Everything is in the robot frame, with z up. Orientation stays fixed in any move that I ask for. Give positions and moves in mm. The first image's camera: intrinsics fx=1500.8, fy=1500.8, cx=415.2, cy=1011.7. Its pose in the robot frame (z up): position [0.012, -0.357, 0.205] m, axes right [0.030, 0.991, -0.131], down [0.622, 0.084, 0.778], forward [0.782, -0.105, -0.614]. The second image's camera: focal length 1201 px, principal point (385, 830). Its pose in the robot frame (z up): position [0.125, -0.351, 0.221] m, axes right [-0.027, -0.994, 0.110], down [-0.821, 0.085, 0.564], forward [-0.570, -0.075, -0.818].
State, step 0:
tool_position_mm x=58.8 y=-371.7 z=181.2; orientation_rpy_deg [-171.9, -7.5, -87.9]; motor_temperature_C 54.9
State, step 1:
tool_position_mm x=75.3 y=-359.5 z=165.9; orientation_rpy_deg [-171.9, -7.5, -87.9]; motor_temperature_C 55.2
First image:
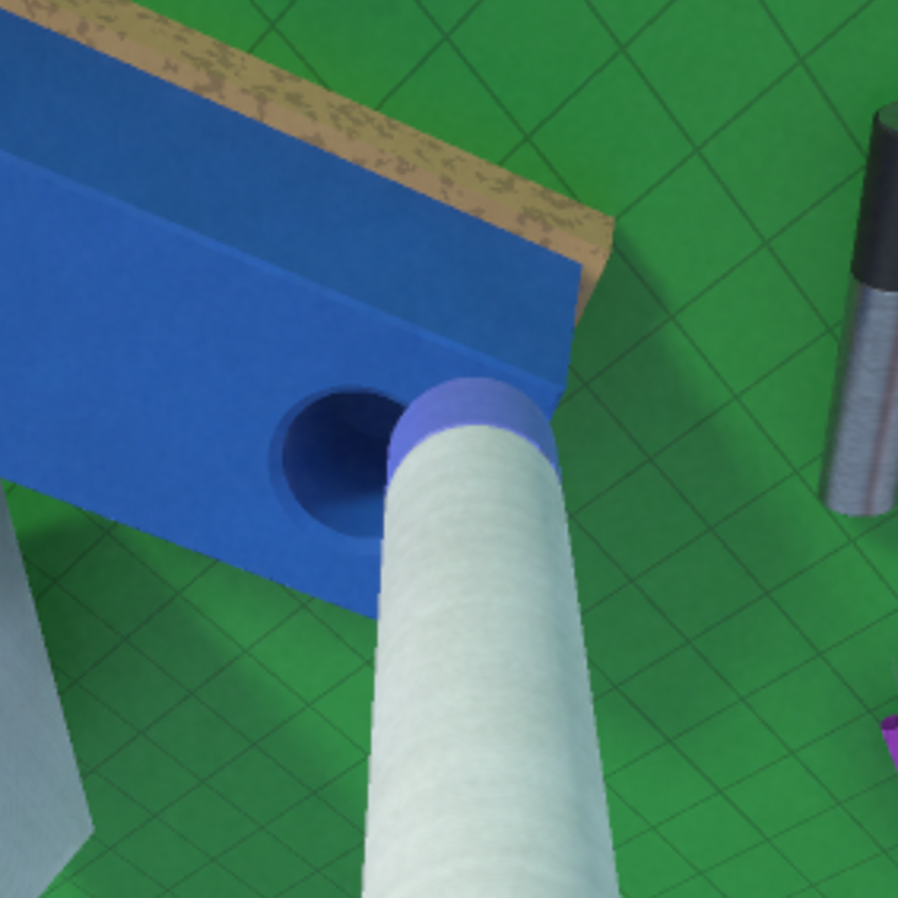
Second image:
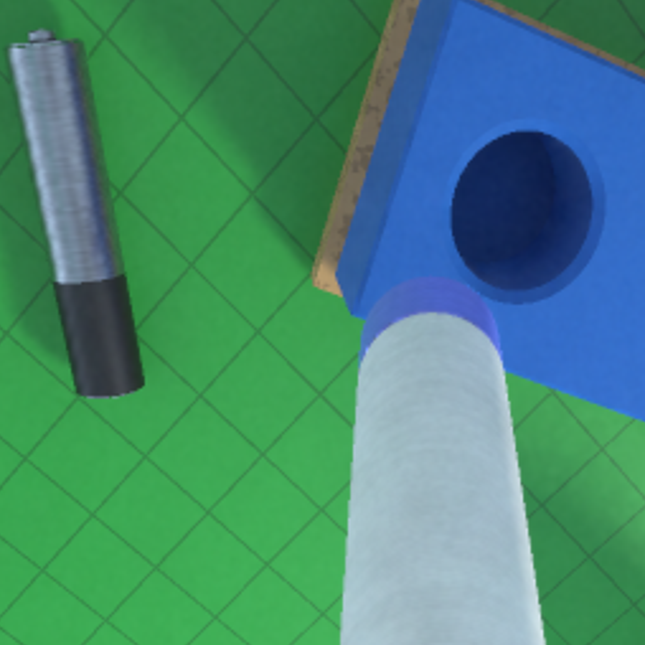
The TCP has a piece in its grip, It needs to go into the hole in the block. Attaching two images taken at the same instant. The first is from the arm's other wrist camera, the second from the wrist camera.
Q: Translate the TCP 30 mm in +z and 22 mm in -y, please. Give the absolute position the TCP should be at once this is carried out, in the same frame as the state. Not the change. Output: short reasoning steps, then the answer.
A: Now at x=75.3 y=-359.5 z=165.9
Move by x=0.0 y=-22.0 z=30.0
x: 75.3 + 0.0 = 75.3
y: -359.5 - 22.0 = -381.5
z: 165.9 + 30.0 = 195.9
Answer: x=75.3 y=-381.5 z=195.9
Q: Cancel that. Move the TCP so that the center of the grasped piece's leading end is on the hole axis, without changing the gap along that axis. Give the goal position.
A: x=86.5 y=-373.2 z=165.9
